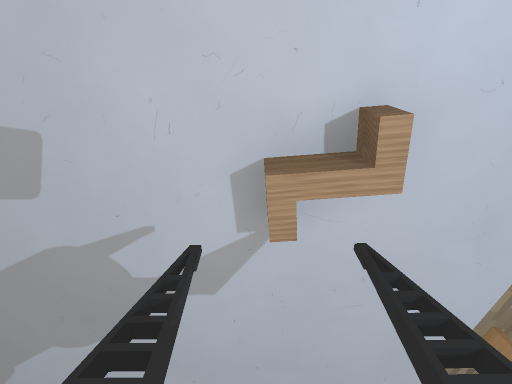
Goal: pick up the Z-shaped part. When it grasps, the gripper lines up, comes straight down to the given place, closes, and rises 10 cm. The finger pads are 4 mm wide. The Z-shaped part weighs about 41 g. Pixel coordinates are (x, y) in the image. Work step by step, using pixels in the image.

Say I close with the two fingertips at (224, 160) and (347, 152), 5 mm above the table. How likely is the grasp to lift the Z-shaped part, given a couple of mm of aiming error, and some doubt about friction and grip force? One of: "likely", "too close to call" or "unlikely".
Way in: a finger hits the Z-shaped part at (363, 168).
Answer: unlikely
